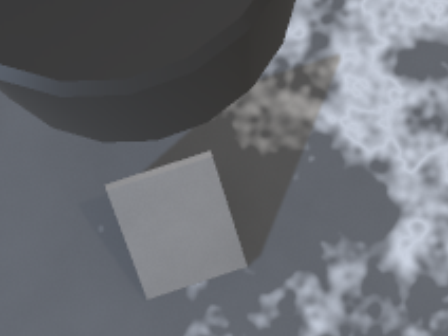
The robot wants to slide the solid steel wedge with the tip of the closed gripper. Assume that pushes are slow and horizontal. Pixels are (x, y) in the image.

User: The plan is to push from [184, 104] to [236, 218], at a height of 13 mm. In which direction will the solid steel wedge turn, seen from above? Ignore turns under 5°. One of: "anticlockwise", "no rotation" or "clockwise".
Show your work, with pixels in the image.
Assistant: In the image, it goes mostly down.
The center of mass is at [174, 213].
The push's line passes right of the center of mass.
Pushing down, right of the center of mass, turns it clockwise.
Answer: clockwise
